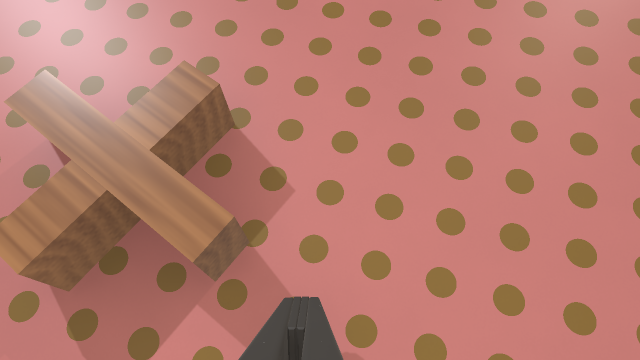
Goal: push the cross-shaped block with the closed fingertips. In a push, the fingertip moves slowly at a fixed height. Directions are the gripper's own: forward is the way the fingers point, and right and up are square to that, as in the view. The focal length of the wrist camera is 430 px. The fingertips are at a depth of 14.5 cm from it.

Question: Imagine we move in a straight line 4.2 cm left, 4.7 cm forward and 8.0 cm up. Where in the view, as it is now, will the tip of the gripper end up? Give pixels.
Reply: (206, 93)

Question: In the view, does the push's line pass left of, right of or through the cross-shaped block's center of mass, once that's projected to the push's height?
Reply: Right of it

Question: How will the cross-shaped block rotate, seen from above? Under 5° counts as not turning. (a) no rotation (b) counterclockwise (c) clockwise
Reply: b
